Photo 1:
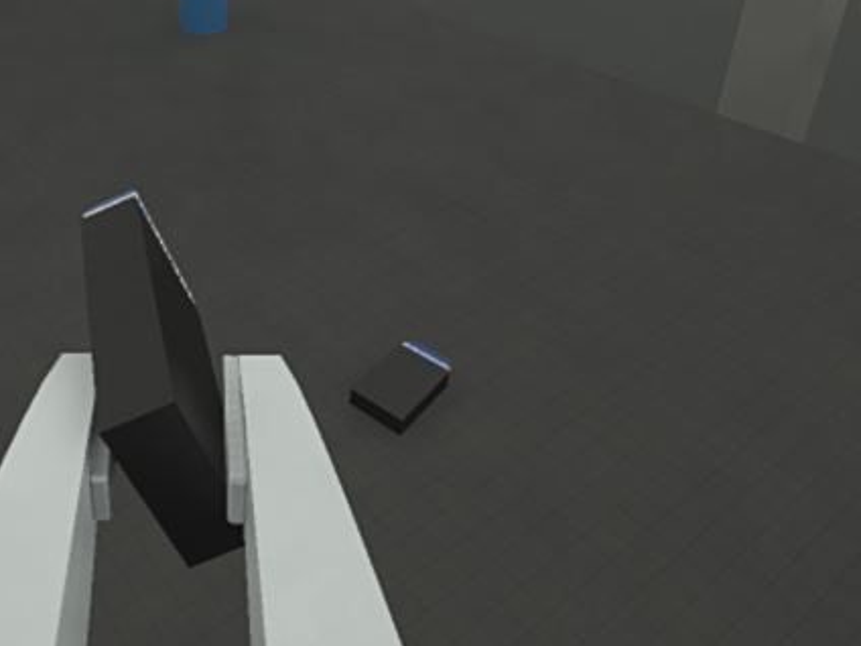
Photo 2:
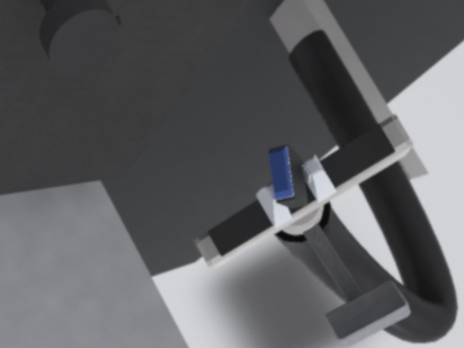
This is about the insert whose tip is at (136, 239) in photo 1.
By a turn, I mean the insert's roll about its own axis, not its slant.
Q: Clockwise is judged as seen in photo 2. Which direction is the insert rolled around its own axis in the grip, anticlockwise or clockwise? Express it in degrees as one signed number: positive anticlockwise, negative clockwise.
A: -21.8

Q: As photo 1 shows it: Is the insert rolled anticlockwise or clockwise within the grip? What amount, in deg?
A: 21.8° anticlockwise

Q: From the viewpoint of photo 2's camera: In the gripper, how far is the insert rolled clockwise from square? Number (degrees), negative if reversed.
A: 21.8

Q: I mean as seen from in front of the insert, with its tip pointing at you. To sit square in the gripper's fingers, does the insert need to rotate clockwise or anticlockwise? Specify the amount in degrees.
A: 21.8° anticlockwise
